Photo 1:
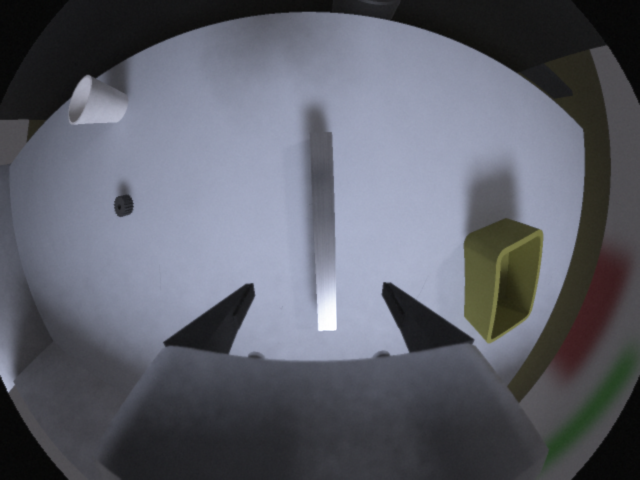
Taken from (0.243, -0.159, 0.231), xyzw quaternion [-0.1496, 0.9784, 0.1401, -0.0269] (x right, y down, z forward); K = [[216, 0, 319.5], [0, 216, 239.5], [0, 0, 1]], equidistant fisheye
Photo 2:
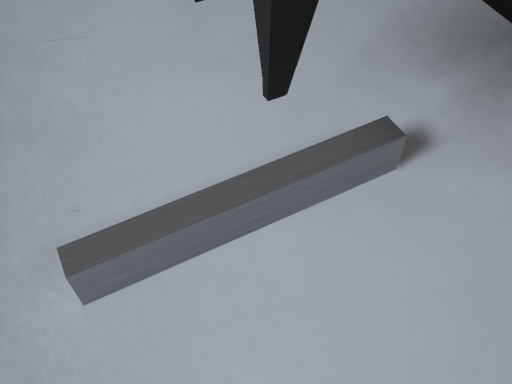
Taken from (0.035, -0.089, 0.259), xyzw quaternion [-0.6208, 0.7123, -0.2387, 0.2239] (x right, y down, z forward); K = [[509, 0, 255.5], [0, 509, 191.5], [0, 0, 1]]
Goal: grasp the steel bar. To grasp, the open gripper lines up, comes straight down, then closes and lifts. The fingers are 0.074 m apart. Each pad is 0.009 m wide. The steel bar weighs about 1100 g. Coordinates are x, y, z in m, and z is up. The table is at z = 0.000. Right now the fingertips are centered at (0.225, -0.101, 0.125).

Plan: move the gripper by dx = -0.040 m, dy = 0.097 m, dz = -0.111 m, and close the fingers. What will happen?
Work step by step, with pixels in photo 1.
Open fingertips: (295, 318) and (355, 317)
Their height above the table: 0.014 m
Way in: clear.
The fingers overlap it by 0.018 m from their tips.
Width at the pads: 0.020 m
Once gripped, the pads press on it head-on.
Weight: about 1100 g
Center of mass: (324, 239), 0.104 m horizontally from the middle of where it's gripped
That's more twist than the pads can resist.
Answer: It swings in the fingers, since they grip too far from its center of mass.
